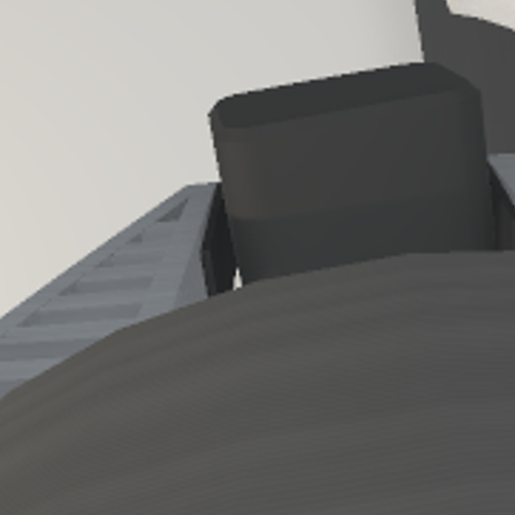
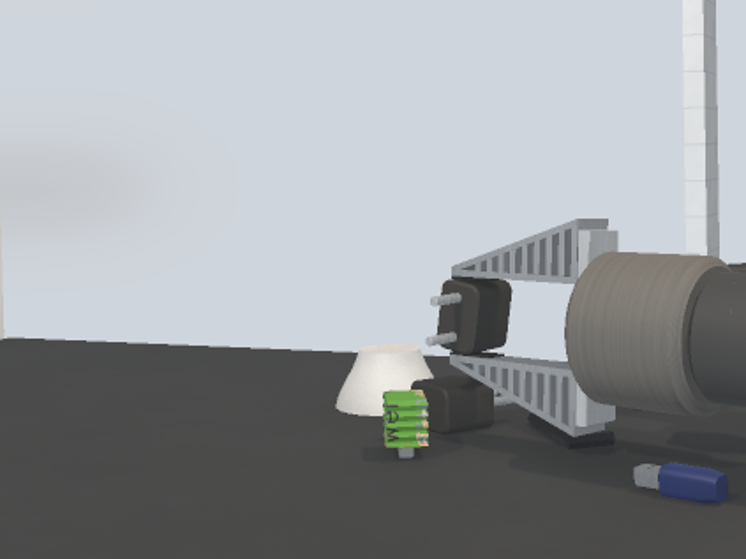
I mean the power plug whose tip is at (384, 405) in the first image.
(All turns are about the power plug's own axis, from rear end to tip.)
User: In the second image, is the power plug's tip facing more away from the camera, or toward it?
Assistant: Toward
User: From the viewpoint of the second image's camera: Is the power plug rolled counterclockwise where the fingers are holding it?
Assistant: No
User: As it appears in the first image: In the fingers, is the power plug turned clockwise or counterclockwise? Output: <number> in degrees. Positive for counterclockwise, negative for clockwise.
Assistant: +9
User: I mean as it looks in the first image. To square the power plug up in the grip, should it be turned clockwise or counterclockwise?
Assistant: Clockwise
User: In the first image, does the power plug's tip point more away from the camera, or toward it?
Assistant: Away
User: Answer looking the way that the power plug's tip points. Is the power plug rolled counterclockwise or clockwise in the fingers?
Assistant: Counterclockwise
